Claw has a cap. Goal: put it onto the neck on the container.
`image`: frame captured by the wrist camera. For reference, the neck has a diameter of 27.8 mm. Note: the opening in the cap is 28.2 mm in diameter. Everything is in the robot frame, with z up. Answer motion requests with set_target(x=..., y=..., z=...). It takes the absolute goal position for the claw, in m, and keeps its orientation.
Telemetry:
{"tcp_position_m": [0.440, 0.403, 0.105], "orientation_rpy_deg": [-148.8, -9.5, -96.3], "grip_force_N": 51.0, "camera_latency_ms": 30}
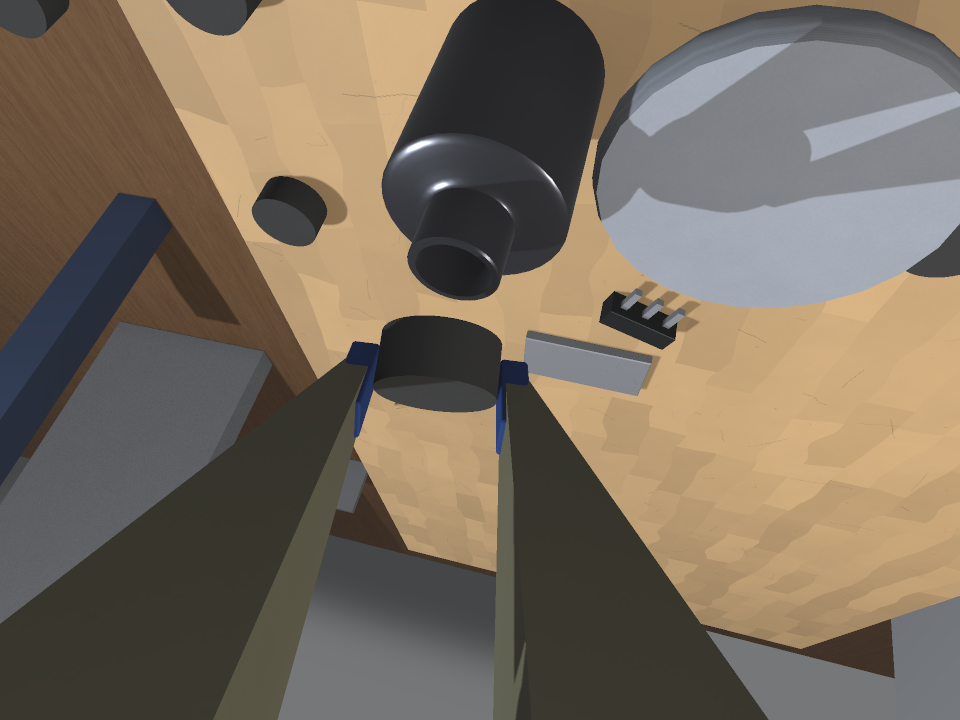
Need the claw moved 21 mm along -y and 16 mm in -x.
set_target(x=0.424, y=0.382, z=0.105)
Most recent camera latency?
30 ms
